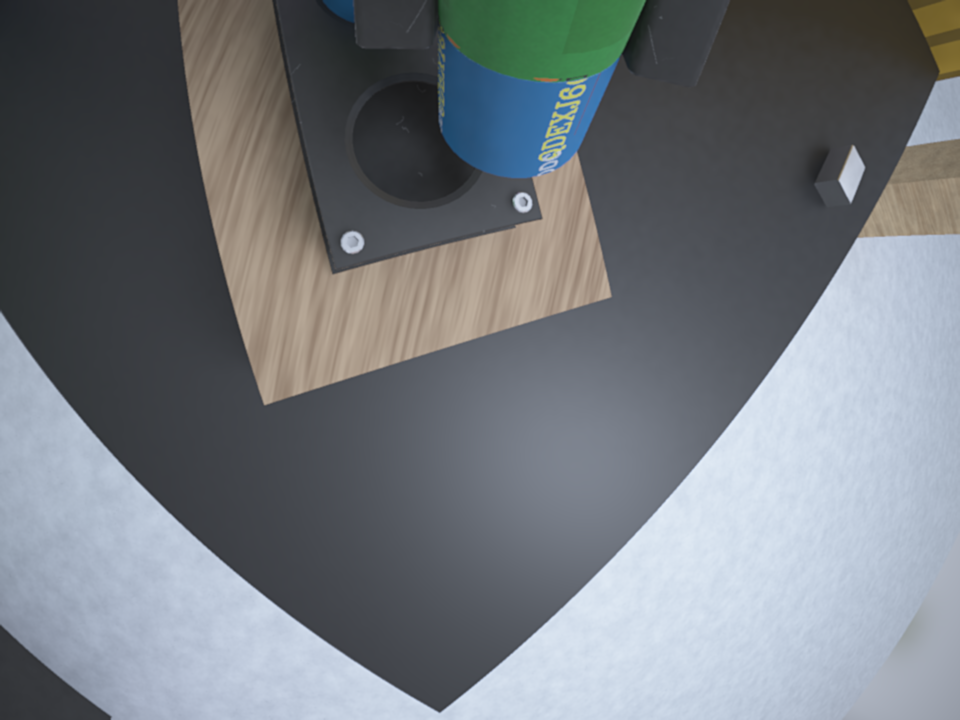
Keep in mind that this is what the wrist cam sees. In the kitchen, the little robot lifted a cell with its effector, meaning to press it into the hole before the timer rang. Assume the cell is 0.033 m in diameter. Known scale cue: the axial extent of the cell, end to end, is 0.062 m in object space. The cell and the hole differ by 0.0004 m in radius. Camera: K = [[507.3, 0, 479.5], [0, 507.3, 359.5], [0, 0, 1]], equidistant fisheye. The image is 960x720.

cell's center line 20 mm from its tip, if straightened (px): (552, 85)
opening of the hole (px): (418, 137)
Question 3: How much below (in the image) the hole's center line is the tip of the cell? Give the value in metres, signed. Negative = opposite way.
0.0000
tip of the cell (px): (512, 117)
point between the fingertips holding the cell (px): (530, 38)
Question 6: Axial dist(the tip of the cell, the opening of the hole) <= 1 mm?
no
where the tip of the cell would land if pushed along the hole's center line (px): (481, 143)
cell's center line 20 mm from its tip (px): (524, 59)
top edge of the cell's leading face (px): (509, 64)
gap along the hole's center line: 0.0214 m
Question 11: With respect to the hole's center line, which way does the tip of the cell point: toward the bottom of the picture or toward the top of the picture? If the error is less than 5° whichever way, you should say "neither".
down
